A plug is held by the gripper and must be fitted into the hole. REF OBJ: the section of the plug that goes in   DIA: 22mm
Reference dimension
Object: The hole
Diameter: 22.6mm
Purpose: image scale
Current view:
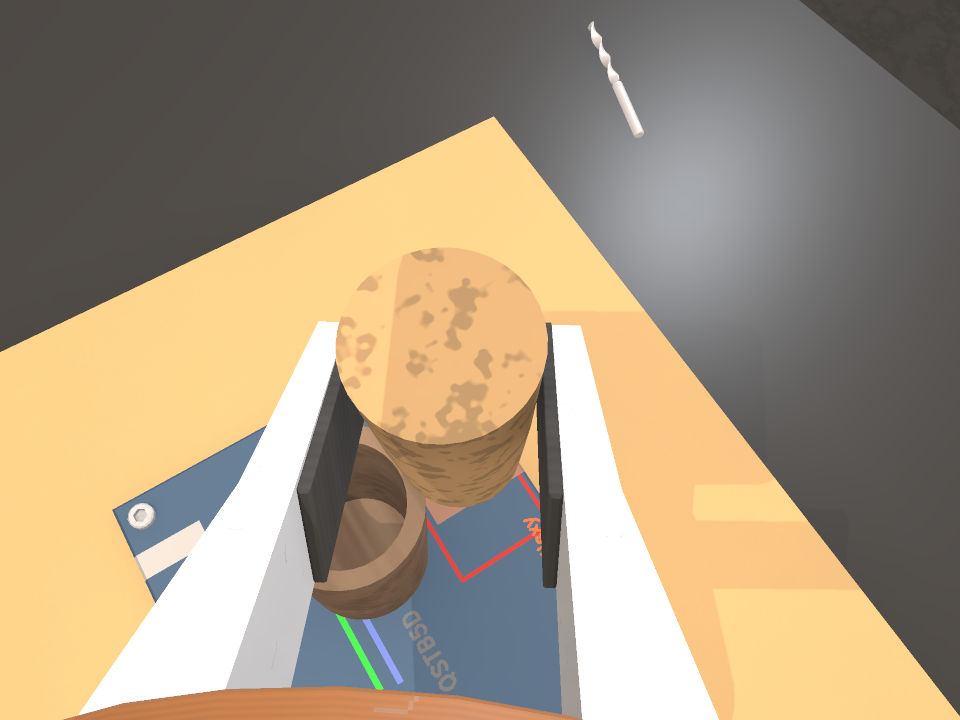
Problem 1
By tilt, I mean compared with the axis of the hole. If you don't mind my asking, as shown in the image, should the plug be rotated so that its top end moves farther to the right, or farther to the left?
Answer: Its top end should move 4° farther to the right.

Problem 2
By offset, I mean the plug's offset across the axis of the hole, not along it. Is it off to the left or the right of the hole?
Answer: right

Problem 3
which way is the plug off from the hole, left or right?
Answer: right

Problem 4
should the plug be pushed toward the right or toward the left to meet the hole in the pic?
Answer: toward the left

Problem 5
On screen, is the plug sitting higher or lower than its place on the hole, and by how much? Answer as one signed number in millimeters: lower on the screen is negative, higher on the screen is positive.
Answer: +6.0 mm

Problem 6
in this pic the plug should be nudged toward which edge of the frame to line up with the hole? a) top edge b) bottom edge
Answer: b

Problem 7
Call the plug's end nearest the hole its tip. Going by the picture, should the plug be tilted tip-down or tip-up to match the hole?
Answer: tip-down

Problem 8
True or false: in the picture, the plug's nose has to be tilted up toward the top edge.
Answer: False

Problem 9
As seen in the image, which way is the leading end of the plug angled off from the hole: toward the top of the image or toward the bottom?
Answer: top
